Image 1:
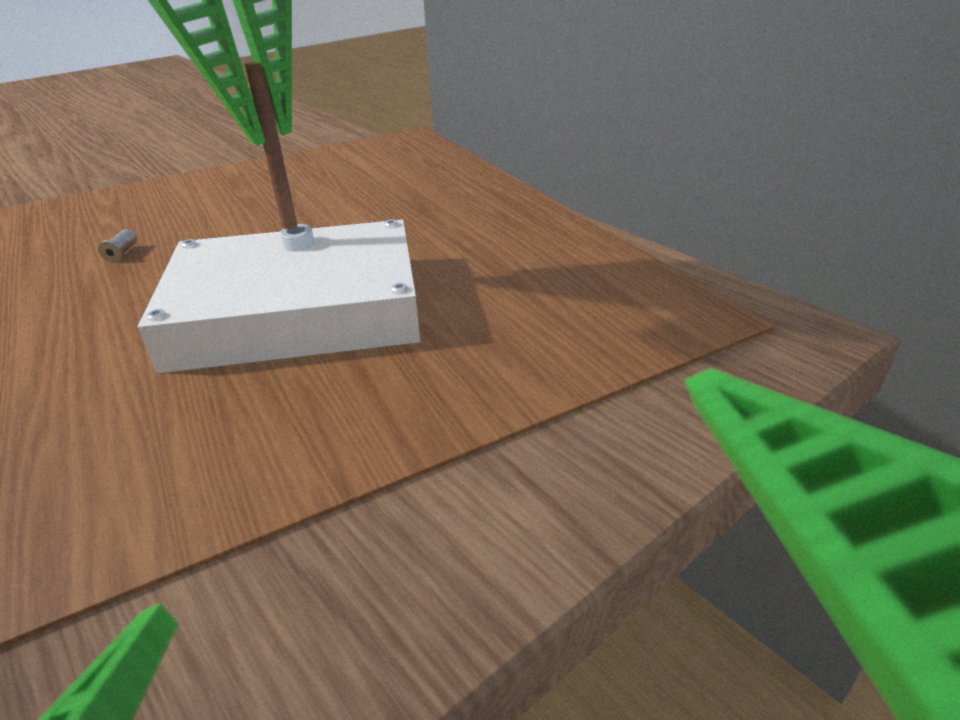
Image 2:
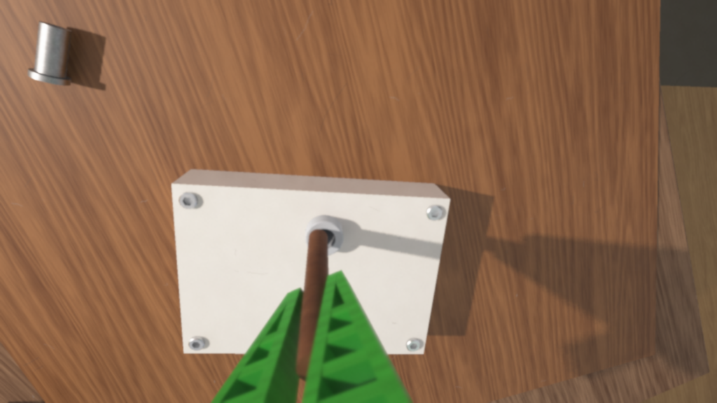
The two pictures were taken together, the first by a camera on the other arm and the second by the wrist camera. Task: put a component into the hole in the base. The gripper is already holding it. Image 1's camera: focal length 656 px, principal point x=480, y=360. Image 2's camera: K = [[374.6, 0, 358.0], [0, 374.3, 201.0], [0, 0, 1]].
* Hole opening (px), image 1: x=295, y=230
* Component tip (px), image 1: x=289, y=226
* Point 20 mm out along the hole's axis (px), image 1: x=286, y=184
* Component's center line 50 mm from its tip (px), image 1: x=262, y=102
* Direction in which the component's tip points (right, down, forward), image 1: [0.05, 0.83, 0.55]
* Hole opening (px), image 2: x=324, y=239
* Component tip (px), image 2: x=318, y=237
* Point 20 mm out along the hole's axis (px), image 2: x=325, y=266
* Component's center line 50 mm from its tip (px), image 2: x=315, y=323
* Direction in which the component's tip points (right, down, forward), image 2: [-0.09, -0.28, 0.95]
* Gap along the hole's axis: 2 mm
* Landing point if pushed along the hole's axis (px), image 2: x=318, y=236
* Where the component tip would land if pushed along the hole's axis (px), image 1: x=290, y=229

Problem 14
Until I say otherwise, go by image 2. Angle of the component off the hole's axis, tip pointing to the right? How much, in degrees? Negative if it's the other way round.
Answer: 0

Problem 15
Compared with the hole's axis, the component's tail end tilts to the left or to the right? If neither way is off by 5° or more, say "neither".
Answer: neither

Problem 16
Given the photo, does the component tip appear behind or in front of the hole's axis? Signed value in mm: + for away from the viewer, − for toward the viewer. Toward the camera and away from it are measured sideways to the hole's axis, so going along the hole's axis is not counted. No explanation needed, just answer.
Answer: -1

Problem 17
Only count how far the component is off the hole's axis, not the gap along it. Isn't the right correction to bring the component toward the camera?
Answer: No

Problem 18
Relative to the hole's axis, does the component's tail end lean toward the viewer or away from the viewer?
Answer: Toward

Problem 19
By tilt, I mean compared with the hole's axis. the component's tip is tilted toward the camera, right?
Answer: no

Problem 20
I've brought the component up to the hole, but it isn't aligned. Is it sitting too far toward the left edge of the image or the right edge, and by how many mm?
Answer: The left edge, 2 mm

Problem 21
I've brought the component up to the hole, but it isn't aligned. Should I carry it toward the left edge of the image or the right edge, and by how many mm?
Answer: The right edge, 2 mm
